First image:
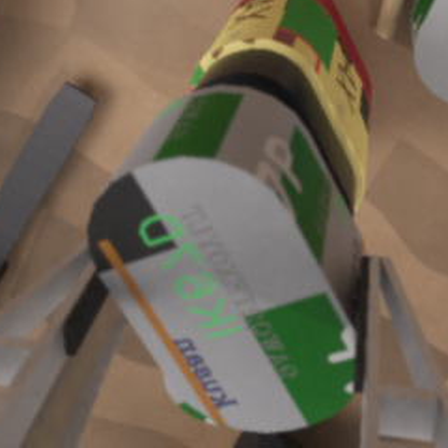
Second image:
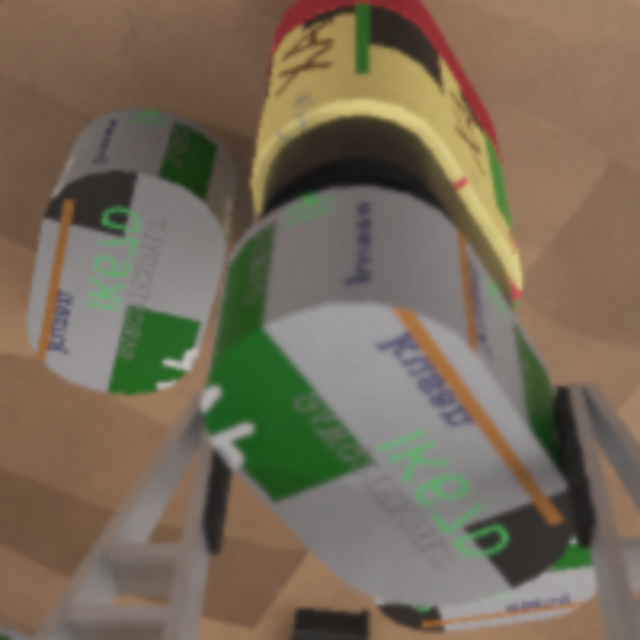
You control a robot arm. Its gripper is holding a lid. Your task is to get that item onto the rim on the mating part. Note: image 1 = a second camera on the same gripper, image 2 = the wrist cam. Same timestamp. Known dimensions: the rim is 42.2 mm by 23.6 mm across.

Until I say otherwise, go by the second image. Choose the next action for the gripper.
It's lined up and straight, so slide it straight on.
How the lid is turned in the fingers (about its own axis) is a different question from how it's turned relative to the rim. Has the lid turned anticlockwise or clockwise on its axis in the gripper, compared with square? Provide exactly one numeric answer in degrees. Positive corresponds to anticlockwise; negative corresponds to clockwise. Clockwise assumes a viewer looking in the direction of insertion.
+28
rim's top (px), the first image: (268, 173)
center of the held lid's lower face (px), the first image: (256, 210)
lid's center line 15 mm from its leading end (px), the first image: (235, 279)
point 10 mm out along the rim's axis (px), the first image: (257, 209)
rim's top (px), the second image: (392, 291)
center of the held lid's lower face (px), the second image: (394, 346)
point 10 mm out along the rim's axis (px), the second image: (394, 344)
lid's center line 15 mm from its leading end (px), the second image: (396, 440)
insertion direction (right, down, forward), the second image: [0.00, -0.58, 0.81]
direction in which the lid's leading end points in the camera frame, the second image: [0.01, -0.58, 0.81]
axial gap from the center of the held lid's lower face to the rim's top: 10 mm
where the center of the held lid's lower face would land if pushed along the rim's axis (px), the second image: (392, 291)
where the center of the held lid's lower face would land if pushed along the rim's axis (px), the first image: (268, 173)
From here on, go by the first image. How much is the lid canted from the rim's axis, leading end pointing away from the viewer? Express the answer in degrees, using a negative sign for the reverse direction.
0
